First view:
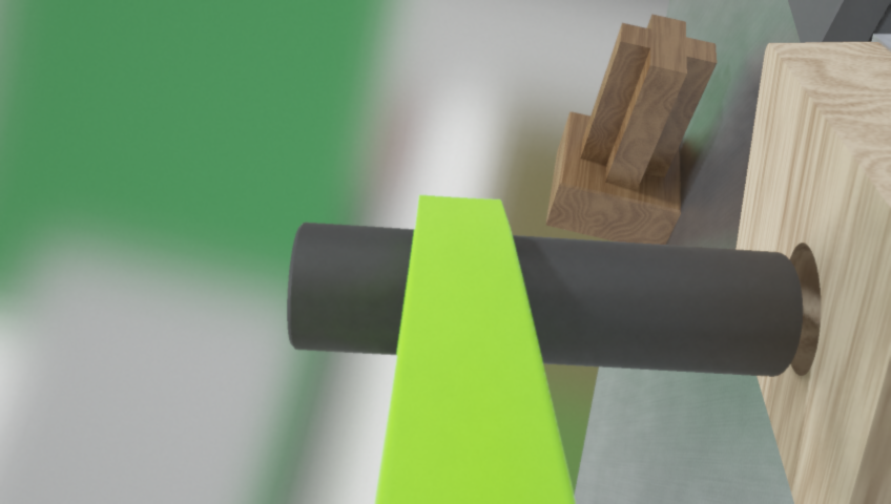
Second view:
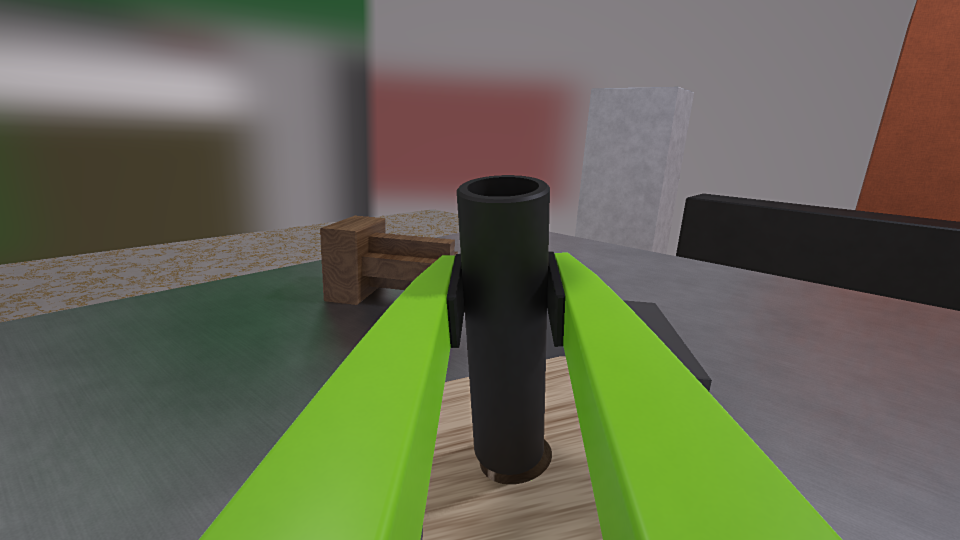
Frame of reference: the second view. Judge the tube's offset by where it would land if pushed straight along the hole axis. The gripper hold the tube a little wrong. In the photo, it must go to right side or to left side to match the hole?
Right side
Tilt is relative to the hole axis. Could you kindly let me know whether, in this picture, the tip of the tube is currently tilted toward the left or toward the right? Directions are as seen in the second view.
The tip is tilted toward the left.
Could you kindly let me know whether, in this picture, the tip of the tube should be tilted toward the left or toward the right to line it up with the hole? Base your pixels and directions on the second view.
The tip should be tilted toward the right.
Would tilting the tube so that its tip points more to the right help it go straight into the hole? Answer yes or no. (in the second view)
yes
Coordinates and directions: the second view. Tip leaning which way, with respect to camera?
Away from the camera.
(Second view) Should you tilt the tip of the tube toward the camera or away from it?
toward
